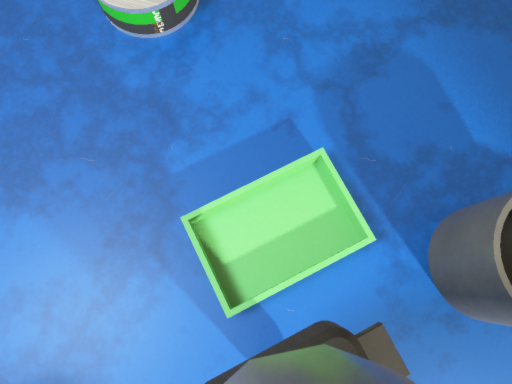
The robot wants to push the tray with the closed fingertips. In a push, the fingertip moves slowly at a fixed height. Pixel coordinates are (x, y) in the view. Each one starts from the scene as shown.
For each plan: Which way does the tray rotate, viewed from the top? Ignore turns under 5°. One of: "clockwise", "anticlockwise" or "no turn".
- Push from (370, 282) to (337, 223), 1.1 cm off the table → anticlockwise
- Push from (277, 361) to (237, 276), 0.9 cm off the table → clockwise
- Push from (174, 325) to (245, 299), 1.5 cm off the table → anticlockwise
